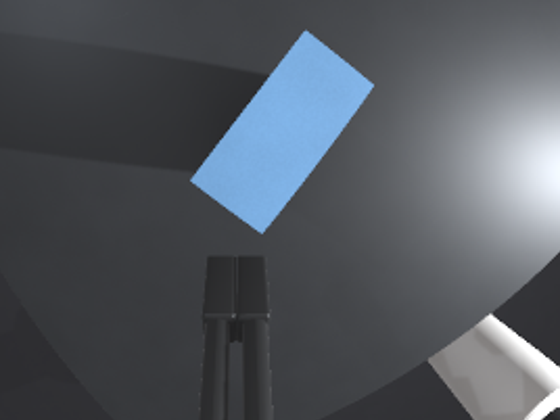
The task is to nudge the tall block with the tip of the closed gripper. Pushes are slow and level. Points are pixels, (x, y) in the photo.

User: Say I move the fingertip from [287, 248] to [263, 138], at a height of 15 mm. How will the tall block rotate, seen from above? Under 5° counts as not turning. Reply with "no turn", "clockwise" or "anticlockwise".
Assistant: clockwise
